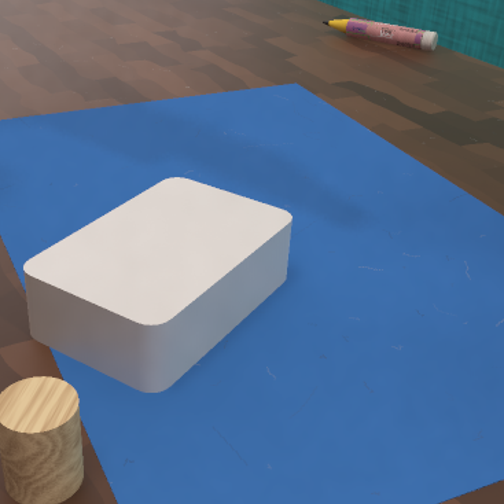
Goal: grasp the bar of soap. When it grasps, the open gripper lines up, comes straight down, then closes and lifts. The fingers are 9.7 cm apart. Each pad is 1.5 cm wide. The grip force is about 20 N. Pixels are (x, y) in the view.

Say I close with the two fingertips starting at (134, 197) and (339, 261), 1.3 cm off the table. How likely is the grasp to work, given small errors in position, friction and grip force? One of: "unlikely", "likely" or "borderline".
likely
